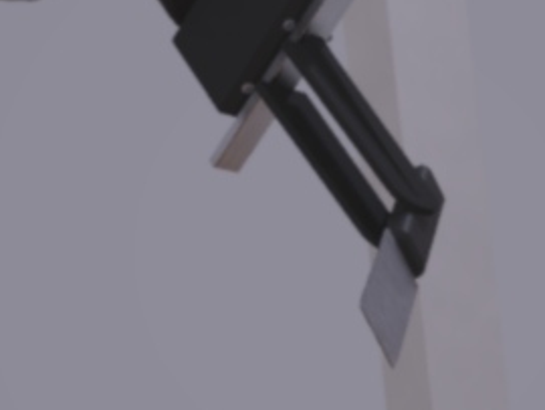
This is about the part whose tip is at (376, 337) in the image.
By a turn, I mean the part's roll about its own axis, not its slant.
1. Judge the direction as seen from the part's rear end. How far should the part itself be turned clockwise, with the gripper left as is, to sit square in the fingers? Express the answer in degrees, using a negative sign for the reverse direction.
30

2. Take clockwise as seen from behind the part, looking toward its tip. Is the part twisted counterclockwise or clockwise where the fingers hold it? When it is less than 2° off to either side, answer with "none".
counterclockwise
